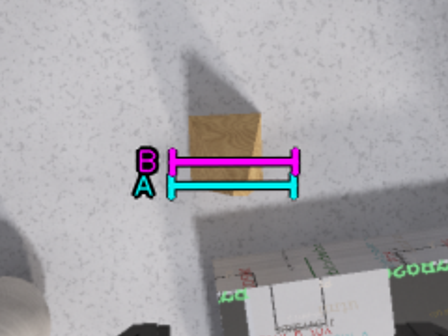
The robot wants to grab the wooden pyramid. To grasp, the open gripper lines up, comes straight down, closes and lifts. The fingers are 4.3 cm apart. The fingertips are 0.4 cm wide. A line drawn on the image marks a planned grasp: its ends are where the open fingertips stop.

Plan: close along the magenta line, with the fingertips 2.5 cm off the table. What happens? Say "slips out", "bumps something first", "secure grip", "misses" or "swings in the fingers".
secure grip
